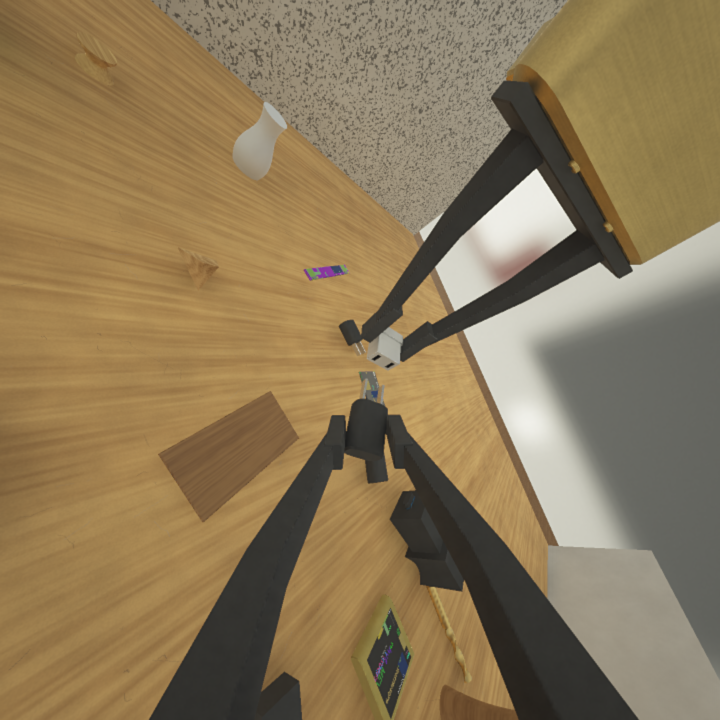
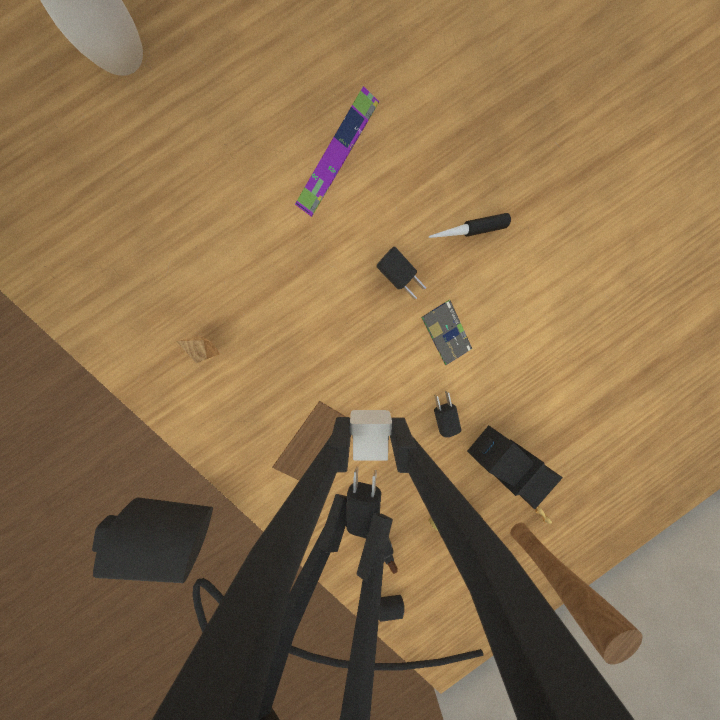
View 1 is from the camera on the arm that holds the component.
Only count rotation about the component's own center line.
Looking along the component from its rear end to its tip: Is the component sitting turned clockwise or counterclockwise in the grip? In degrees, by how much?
clockwise, 23°

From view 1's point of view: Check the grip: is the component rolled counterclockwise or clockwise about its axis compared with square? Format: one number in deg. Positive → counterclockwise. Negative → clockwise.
-23

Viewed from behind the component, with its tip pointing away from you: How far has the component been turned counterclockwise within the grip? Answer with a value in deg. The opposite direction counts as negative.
-23

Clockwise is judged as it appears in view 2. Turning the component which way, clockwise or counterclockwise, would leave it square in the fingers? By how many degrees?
clockwise, 23°
